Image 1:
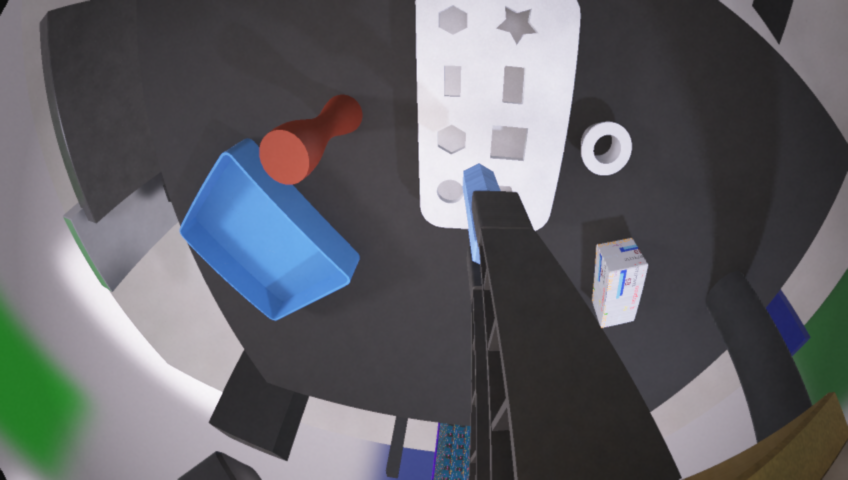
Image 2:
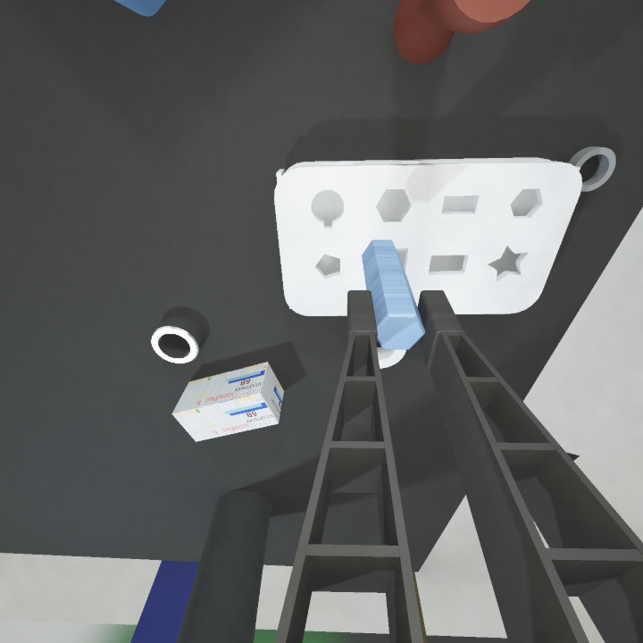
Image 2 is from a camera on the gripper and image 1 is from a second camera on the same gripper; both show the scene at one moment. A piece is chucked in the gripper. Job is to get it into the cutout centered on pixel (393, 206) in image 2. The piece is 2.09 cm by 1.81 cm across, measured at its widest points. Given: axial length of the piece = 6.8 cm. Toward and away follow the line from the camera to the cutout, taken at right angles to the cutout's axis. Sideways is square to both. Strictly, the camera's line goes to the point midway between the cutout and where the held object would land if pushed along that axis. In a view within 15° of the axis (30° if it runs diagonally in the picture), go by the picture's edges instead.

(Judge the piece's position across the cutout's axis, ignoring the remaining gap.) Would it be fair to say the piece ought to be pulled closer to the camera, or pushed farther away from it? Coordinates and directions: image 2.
pulled
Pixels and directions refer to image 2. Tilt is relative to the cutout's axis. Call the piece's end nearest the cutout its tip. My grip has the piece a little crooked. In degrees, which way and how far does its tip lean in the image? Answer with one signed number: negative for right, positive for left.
-4°
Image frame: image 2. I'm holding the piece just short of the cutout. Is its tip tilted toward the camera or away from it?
Toward the camera.
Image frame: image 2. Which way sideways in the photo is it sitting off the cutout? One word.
left
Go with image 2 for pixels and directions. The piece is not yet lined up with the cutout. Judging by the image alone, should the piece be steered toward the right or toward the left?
Toward the right
